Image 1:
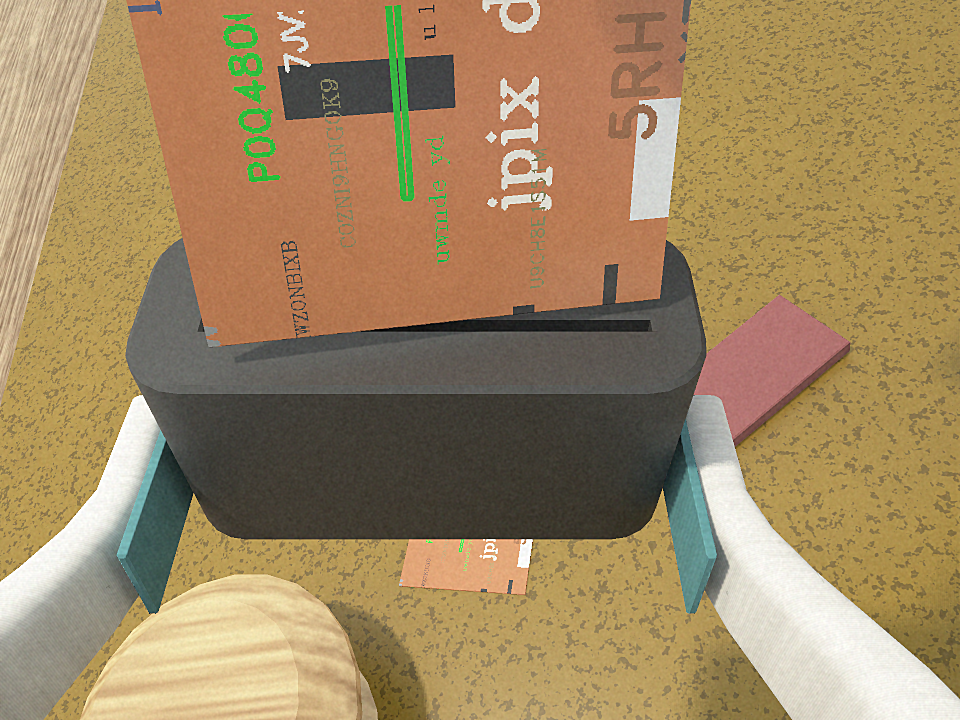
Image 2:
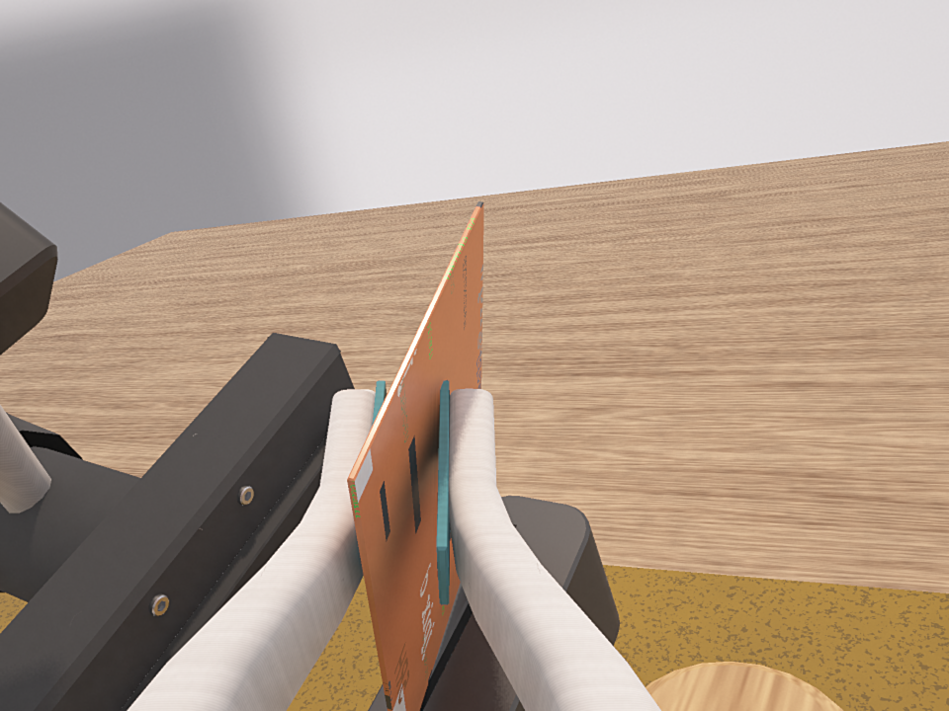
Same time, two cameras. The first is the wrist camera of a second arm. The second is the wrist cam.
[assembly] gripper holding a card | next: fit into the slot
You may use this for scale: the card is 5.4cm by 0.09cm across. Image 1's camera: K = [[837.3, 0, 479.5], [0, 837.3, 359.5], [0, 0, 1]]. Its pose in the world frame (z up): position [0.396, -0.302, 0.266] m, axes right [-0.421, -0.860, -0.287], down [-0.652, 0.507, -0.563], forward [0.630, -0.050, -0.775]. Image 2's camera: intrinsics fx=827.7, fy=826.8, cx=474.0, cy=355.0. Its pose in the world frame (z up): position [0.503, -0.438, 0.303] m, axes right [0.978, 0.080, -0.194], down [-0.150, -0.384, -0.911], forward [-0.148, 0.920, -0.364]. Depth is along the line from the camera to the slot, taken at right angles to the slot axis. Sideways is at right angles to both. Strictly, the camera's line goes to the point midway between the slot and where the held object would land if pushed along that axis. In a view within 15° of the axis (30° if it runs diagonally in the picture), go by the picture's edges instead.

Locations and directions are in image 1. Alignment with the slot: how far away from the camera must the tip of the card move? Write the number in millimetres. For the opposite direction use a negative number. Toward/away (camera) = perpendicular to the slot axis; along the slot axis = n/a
1.9
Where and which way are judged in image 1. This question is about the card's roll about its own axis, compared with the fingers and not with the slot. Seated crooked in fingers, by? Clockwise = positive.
+16°
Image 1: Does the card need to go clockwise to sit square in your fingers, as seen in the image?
No
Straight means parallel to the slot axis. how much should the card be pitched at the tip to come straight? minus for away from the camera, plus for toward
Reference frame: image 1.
-18°
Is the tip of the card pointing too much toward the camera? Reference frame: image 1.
Yes
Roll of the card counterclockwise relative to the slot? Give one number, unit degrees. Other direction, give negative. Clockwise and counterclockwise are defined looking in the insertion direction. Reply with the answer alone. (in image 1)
10
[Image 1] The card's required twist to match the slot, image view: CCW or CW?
CW
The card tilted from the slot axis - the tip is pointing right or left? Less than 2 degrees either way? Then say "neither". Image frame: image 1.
neither
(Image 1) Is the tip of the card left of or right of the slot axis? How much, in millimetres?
Right, 1.7 mm
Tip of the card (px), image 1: (441, 321)
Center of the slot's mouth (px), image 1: (427, 323)
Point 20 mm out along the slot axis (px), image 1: (418, 195)
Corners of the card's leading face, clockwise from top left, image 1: (221, 343), (646, 297), (648, 301), (221, 347)
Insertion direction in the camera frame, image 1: [0.00, 0.63, 0.78]
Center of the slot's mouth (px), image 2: (457, 630)
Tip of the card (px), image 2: (442, 630)
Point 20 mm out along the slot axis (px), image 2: (426, 572)
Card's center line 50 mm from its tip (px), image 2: (435, 482)
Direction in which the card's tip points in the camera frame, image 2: [0.00, 0.71, 0.71]
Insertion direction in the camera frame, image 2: [0.28, 0.75, 0.60]
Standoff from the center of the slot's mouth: 2.2 mm
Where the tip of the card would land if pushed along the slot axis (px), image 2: (446, 636)
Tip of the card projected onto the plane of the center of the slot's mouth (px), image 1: (442, 333)
